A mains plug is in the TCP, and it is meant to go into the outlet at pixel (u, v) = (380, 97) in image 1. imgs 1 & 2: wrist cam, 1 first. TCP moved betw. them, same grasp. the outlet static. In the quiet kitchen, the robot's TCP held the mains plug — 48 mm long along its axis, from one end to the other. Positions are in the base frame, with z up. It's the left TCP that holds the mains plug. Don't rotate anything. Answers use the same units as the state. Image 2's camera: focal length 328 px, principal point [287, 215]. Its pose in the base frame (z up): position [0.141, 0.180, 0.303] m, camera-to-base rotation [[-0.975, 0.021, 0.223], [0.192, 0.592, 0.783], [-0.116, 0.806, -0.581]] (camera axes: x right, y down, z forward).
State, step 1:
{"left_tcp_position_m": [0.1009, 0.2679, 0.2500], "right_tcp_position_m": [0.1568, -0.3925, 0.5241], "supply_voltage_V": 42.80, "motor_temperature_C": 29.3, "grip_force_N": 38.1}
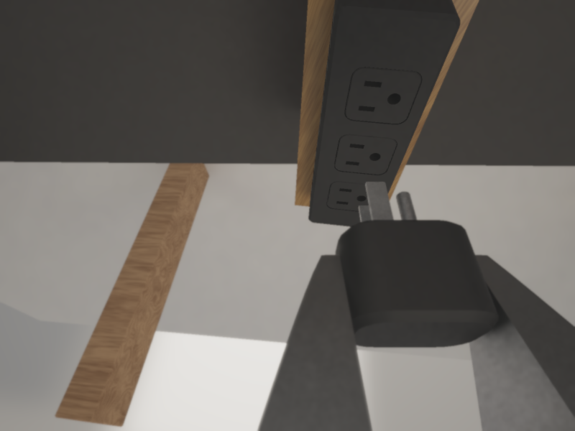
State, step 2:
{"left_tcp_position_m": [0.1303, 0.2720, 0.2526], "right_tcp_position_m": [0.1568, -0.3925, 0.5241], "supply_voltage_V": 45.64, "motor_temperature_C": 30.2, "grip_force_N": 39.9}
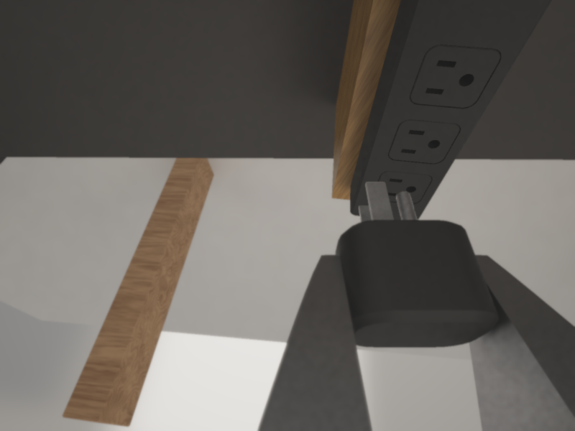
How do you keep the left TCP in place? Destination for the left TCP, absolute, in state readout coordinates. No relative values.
[0.1303, 0.2720, 0.2526]

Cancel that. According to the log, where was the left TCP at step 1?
[0.1009, 0.2679, 0.2500]
